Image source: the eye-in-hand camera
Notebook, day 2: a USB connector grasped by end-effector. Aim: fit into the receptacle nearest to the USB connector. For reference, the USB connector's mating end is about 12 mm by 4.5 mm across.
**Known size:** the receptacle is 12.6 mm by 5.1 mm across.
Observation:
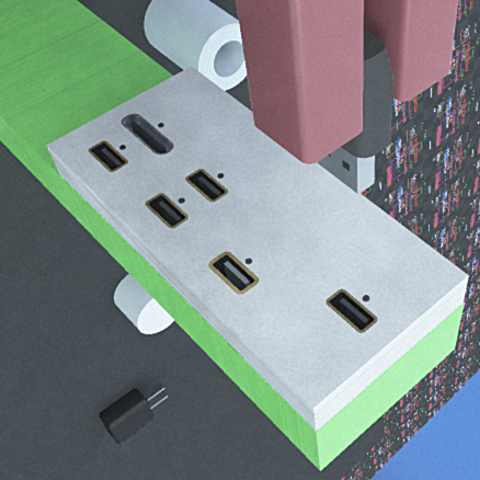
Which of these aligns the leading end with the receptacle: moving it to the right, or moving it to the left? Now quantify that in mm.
Right, 1 mm
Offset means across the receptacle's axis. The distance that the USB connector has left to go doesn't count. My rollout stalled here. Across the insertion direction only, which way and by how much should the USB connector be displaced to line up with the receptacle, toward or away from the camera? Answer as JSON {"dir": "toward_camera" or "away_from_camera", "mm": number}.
{"dir": "away_from_camera", "mm": 3}
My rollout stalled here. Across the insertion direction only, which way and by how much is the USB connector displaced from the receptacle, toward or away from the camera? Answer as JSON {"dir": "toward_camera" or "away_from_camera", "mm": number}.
{"dir": "toward_camera", "mm": 3}
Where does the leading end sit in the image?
(345, 173)
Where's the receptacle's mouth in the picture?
(351, 310)
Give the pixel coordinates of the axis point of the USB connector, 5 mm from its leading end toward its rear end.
(345, 155)
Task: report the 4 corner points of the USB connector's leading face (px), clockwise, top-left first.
(316, 163), (333, 152), (374, 183), (358, 195)
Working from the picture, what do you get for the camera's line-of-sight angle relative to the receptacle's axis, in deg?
34°
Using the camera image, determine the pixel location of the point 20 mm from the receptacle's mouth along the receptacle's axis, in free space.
(350, 264)
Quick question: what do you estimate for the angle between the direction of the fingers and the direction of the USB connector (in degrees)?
0°
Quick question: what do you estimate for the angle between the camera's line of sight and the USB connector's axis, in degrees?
44°
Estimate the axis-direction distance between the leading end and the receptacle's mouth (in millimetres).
54 mm
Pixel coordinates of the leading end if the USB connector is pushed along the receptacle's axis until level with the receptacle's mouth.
(348, 321)
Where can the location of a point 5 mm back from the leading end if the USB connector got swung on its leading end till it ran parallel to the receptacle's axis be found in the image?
(345, 155)
